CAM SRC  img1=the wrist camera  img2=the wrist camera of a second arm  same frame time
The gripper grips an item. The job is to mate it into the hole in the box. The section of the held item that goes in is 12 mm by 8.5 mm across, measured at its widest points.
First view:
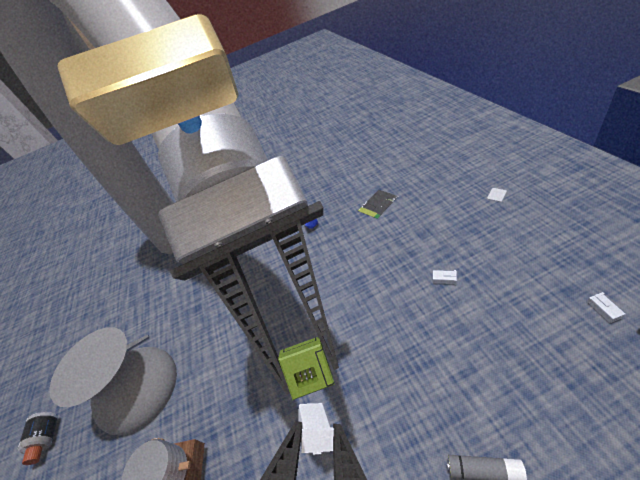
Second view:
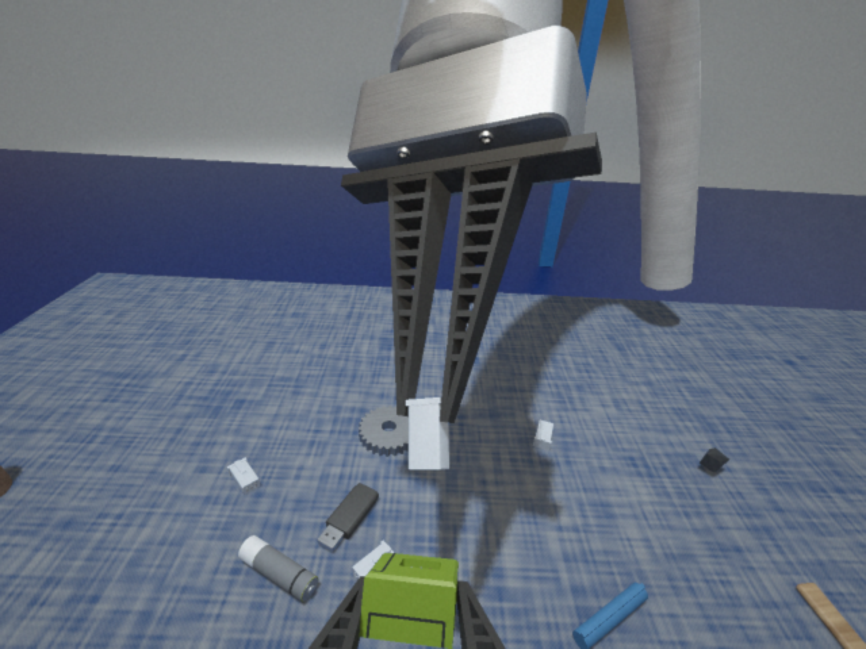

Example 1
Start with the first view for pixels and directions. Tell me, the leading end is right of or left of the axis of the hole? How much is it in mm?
Right, 1.8 mm
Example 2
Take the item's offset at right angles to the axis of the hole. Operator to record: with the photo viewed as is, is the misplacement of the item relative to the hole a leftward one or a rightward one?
Rightward
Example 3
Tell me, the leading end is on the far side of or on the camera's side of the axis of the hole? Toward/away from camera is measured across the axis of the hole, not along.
Far side
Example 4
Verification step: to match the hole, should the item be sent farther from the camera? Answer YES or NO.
NO
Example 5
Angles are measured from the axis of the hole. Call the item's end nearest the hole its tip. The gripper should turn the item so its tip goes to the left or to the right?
So the tip goes to the right.
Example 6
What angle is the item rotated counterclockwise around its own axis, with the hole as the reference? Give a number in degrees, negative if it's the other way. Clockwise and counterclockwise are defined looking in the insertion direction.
-21
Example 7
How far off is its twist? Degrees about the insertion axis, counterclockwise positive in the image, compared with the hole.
-21
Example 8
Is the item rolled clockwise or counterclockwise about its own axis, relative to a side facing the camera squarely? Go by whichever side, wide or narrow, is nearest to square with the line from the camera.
Clockwise
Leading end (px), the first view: (310, 411)
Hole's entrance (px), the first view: (305, 377)
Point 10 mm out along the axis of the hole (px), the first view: (306, 385)
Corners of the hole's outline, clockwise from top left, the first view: (293, 373), (313, 366), (318, 381), (298, 388)
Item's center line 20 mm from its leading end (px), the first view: (316, 436)
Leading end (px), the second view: (429, 469)
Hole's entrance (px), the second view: (420, 563)
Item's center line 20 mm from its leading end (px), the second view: (428, 410)
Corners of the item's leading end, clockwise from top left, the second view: (407, 470), (419, 469), (450, 469), (439, 469)
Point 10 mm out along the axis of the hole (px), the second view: (423, 529)
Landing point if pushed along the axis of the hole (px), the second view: (422, 558)
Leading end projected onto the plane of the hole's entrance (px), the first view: (309, 386)
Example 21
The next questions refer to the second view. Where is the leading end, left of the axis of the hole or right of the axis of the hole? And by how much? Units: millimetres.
Right, 0.4 mm
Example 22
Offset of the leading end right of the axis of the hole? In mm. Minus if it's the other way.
+0.4
